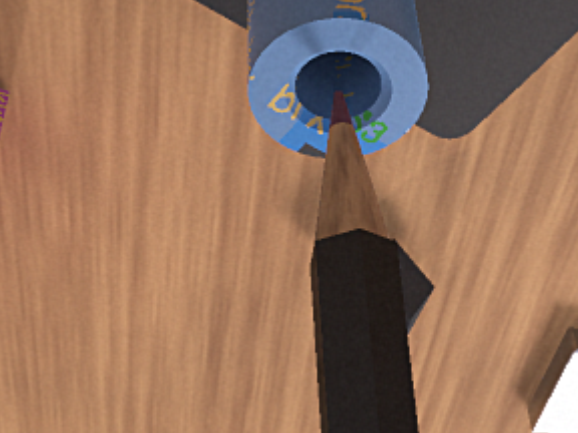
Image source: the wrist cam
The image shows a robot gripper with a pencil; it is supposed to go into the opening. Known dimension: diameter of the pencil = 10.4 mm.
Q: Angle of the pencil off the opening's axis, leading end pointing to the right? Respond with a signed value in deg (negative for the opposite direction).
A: 0
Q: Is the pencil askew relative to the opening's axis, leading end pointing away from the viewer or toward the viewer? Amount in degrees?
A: 10 degrees toward
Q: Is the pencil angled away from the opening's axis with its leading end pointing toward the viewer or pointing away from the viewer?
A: toward
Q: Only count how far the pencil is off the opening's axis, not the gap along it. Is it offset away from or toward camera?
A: Toward
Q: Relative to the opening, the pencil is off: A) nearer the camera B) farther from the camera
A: A
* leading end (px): (338, 93)
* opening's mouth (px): (338, 92)
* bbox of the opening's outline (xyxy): [295, 57, 382, 125]
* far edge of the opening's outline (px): (341, 125)
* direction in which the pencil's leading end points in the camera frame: [-0.11, -0.84, 0.53]
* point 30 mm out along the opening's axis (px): (354, 272)
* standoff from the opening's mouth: 2.4 mm
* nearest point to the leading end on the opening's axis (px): (339, 104)
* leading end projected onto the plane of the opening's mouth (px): (337, 81)
